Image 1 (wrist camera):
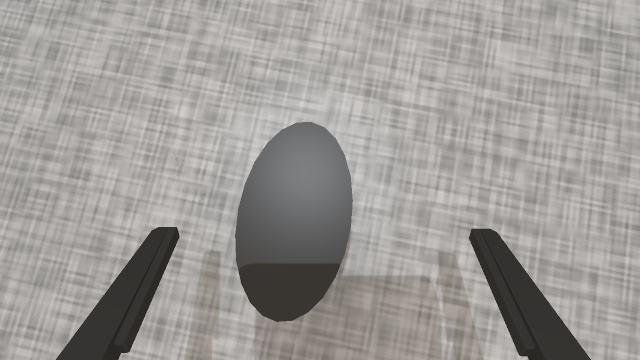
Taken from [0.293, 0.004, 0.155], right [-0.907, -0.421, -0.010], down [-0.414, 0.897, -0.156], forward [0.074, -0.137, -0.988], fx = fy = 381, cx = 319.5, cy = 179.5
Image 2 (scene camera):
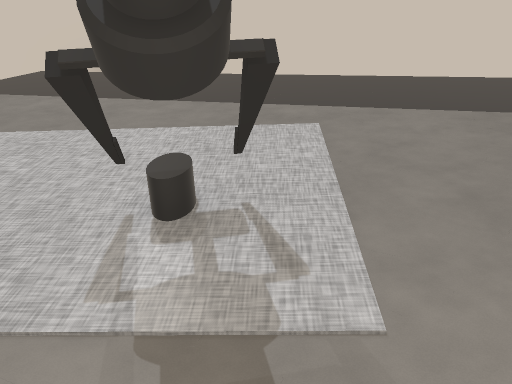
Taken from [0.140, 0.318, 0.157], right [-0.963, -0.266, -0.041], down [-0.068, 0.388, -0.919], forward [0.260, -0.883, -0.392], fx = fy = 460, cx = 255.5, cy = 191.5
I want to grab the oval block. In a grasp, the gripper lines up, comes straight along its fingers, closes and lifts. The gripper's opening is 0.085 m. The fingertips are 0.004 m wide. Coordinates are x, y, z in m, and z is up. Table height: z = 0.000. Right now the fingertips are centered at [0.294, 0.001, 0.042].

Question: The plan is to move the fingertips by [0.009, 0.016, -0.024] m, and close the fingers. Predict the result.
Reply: It's held firmly, and lifts cleanly.

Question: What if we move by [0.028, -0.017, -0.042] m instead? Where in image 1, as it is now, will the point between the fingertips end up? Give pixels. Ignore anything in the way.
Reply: [279, 168]

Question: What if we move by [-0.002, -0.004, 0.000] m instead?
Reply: [336, 222]
